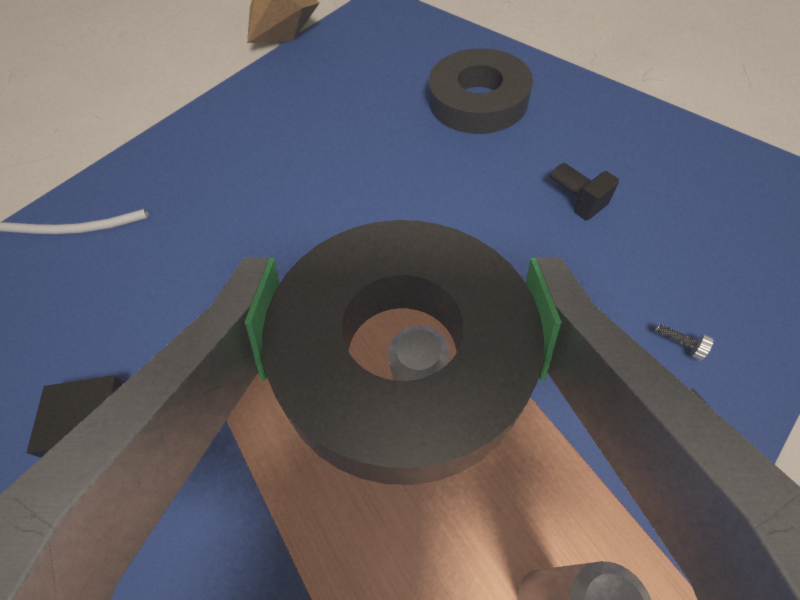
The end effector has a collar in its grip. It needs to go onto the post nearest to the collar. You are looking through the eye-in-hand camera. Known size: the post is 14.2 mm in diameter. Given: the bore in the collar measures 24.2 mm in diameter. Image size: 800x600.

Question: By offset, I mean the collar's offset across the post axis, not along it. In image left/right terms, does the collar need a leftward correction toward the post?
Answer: No

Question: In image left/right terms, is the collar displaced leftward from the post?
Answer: Yes

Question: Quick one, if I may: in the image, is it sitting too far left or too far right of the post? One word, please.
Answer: left

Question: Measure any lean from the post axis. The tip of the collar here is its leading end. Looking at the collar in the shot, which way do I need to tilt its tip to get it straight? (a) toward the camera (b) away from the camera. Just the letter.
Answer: b

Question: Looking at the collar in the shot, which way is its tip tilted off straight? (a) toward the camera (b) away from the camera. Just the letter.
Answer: a

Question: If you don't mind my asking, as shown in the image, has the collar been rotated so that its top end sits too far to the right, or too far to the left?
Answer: Its top end sits 4° too far to the right.

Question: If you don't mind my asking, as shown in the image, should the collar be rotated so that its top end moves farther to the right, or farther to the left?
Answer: Its top end should move 4° farther to the left.

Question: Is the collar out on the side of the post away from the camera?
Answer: No
